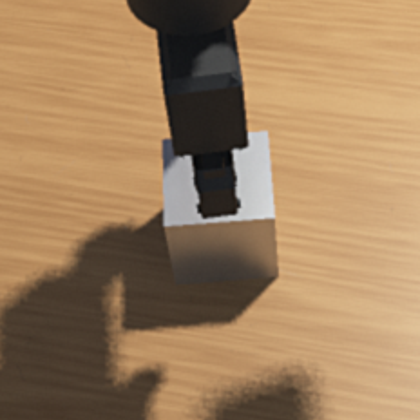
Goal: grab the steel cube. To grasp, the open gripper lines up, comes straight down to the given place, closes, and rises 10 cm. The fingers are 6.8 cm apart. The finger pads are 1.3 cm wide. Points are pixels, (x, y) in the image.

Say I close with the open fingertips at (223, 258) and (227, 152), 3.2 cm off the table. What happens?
It's held firmly, and lifts cleanly.
